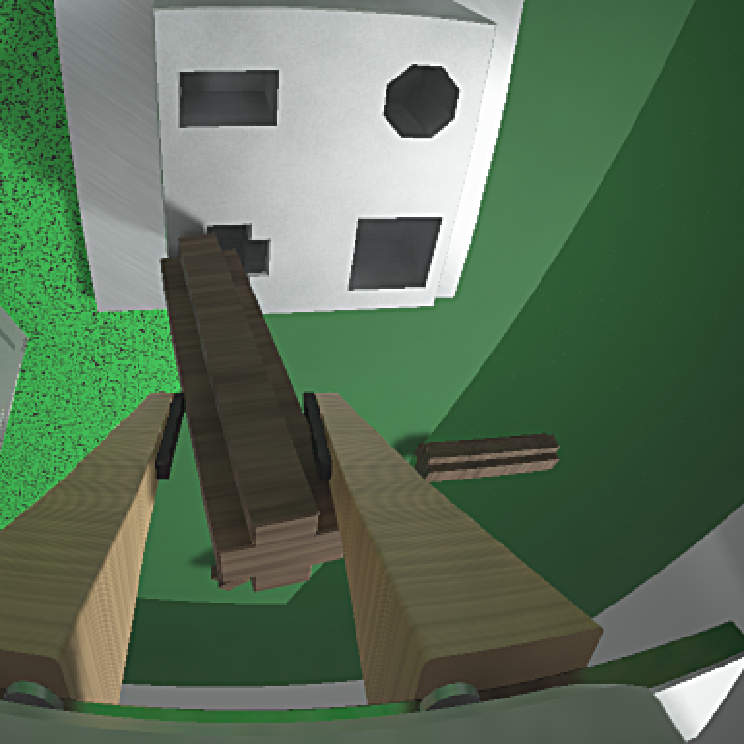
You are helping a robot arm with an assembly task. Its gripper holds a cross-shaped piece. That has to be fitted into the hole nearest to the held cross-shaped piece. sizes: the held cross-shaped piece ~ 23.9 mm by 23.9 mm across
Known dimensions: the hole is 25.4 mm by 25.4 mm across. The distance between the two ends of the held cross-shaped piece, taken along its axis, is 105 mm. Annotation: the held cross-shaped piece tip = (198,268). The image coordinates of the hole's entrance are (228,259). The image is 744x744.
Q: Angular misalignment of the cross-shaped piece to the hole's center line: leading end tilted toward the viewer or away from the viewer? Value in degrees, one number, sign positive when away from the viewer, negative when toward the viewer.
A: 6.1
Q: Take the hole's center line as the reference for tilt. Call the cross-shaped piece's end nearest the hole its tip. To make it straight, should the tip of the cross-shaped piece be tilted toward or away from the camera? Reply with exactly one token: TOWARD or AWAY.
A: TOWARD
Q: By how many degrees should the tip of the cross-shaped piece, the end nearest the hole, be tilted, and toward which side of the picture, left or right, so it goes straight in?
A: 7.3° to the right
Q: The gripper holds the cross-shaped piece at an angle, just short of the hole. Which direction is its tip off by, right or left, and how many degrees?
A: Left, 7.3 degrees
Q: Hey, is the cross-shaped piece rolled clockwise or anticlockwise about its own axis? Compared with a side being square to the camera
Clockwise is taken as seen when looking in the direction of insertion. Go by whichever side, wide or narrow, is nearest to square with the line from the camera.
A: Clockwise
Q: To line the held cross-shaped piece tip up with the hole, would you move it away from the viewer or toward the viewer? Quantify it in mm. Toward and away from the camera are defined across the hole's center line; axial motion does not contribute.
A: Away, 0.6 mm
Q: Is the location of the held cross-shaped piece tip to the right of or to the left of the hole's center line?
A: Left
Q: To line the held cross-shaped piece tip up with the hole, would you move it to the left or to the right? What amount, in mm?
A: Right, 9.5 mm
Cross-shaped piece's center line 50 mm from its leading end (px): (227,369)
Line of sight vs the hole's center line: 35.7°
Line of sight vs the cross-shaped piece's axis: 30.8°
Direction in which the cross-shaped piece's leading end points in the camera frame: [-0.21, -0.54, 0.82]
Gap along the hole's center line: 4.7 mm
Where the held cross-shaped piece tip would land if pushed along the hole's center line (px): (198,260)
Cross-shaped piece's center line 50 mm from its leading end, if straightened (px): (203,387)
